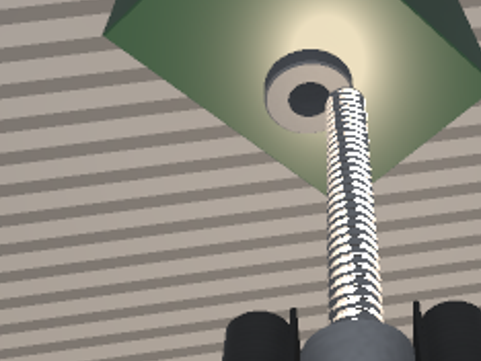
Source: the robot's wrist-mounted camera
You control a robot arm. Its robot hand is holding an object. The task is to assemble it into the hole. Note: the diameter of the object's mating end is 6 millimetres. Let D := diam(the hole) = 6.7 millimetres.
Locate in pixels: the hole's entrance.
[309, 99]
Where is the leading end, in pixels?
[345, 101]
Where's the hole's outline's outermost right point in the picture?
[331, 97]
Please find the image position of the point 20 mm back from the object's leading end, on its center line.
[350, 206]
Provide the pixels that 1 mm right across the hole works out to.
6.4
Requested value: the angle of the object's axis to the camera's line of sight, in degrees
39
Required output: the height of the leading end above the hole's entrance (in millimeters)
5
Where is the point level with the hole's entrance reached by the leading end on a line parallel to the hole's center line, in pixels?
[342, 82]
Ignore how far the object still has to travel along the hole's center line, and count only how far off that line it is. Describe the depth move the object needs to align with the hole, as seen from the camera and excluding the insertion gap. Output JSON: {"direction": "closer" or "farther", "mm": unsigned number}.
{"direction": "farther", "mm": 3}
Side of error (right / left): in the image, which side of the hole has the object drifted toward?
Right
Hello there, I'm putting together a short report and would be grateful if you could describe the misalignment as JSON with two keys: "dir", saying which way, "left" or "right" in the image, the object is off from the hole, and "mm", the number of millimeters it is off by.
{"dir": "right", "mm": 5}
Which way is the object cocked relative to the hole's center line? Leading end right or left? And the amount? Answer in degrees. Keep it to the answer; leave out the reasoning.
4 degrees right
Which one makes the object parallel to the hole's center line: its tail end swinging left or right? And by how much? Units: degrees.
4 degrees right
